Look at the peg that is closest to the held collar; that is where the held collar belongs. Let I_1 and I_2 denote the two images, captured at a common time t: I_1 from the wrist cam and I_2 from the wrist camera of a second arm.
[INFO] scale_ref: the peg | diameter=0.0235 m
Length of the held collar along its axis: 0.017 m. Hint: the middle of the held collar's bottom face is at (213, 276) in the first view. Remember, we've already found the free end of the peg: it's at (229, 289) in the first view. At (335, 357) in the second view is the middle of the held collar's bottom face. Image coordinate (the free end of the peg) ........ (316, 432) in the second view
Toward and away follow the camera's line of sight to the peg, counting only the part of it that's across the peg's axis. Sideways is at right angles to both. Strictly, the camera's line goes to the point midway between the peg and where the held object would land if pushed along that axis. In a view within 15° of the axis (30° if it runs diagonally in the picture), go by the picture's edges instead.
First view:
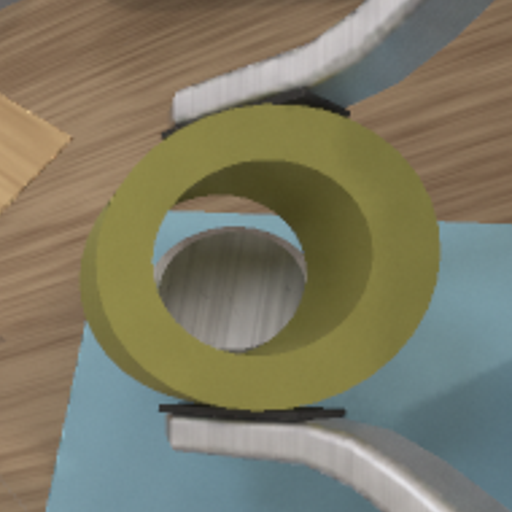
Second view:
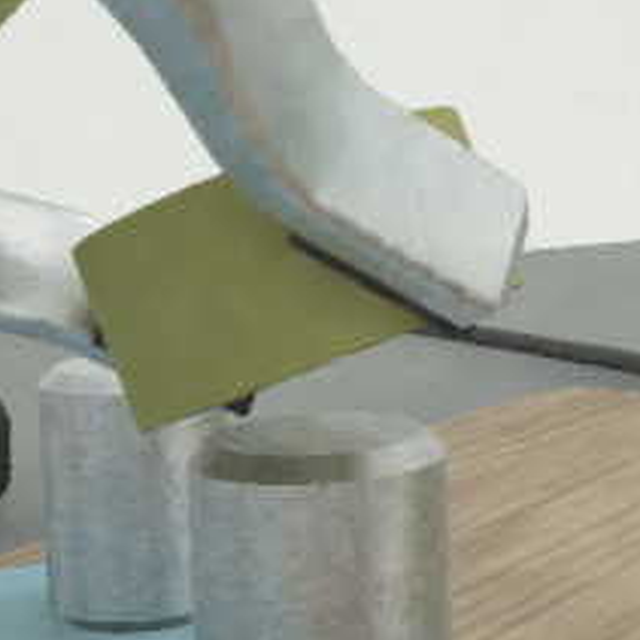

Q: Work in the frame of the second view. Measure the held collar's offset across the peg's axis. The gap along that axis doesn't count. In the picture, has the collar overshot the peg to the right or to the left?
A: It has overshot to the right.

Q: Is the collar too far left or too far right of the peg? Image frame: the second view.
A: right

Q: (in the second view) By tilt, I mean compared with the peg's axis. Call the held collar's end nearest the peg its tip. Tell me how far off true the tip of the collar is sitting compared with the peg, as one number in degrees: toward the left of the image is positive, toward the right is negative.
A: -19°

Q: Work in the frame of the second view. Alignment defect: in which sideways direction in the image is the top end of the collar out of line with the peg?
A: Left
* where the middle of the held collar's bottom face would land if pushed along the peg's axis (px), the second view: (338, 427)
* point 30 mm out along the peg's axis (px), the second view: (304, 100)

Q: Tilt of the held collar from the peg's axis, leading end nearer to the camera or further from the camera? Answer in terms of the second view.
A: nearer
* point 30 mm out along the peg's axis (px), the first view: (258, 188)
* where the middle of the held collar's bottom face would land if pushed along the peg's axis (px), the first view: (209, 293)

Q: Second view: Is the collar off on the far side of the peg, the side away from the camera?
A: Yes

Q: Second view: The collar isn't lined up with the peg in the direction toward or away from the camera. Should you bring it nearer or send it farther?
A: Nearer
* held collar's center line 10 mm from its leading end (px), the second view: (296, 256)
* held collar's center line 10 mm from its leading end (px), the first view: (237, 266)
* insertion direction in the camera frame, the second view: [0.03, 1.00, 0.07]

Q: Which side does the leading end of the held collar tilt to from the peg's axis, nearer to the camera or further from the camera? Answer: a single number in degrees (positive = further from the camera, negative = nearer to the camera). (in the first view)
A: 14

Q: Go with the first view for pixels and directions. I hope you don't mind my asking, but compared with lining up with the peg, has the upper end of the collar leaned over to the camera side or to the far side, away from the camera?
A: Camera side

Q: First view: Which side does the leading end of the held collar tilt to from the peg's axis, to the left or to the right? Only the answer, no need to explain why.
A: left

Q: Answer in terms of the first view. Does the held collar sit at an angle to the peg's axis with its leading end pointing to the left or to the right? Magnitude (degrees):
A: 15 degrees left
